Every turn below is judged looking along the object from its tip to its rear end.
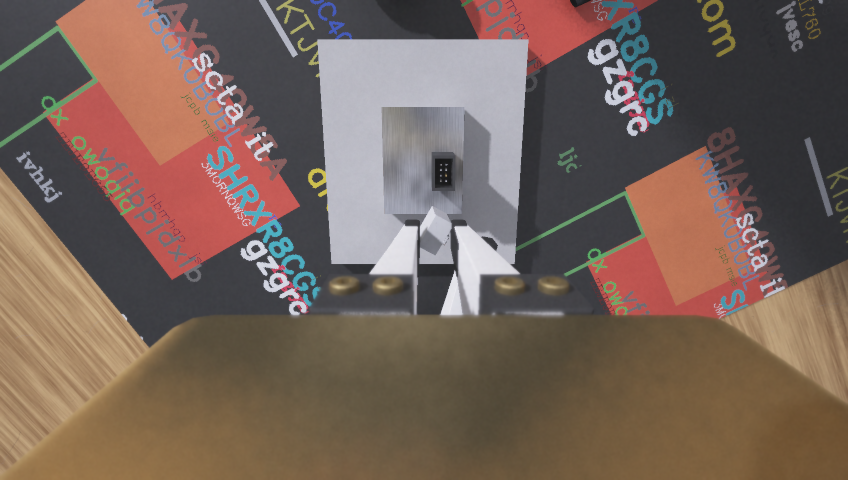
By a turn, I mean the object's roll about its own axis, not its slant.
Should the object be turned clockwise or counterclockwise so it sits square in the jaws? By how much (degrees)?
Clockwise, 29°
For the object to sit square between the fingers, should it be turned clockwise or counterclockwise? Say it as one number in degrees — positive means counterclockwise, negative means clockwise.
-29
